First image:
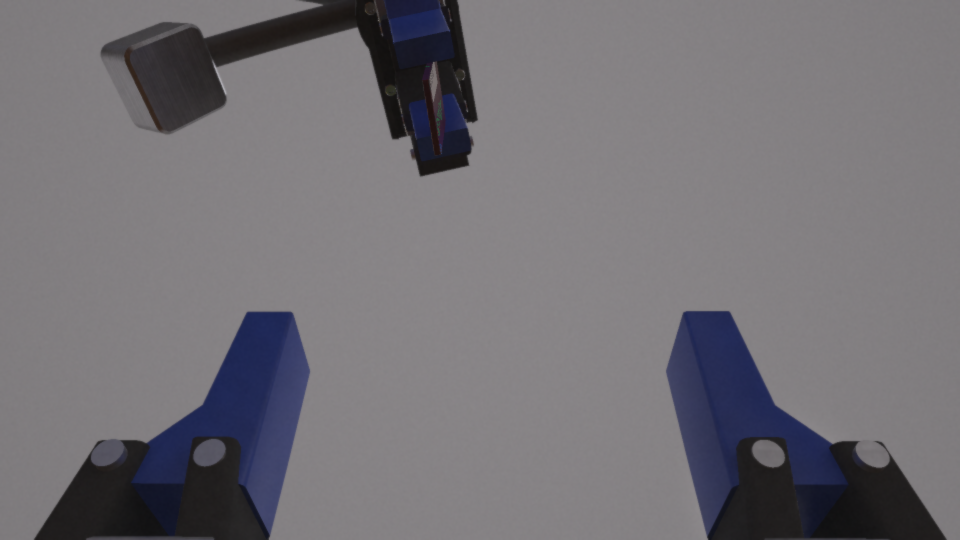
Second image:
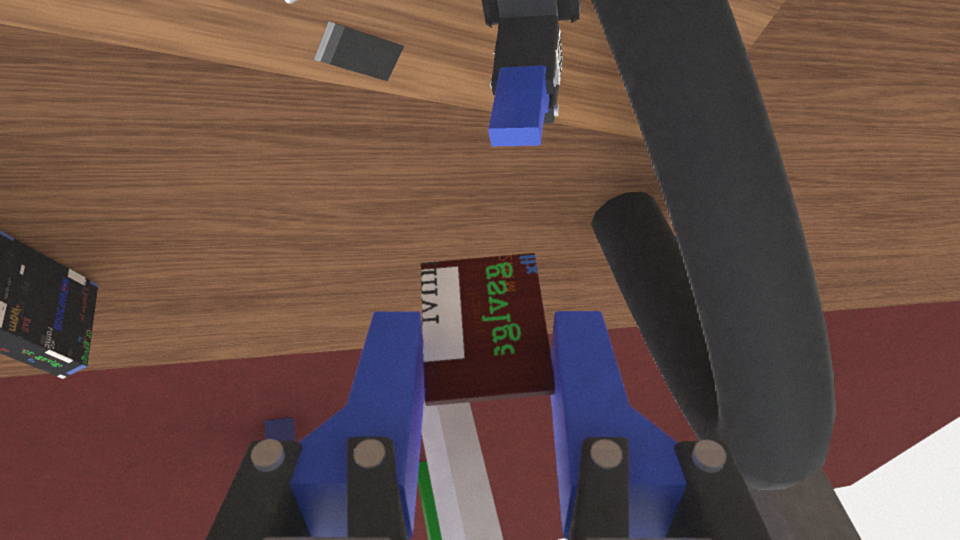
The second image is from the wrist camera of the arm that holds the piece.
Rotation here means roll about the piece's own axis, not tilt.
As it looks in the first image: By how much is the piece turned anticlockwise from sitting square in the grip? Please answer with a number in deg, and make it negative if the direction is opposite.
-2

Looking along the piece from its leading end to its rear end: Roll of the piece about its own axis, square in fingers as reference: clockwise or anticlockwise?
clockwise

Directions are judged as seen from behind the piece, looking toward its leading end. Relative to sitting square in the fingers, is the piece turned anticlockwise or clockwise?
anticlockwise
